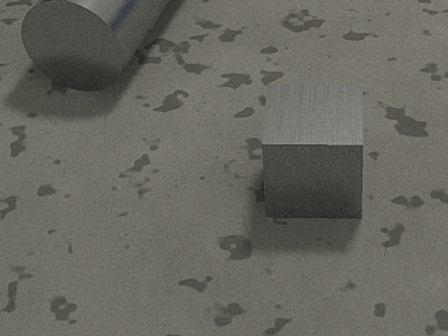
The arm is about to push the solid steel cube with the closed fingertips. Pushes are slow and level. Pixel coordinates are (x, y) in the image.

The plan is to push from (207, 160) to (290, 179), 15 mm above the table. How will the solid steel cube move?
It slides, and turns counterclockwise by about 40° (seen from above).
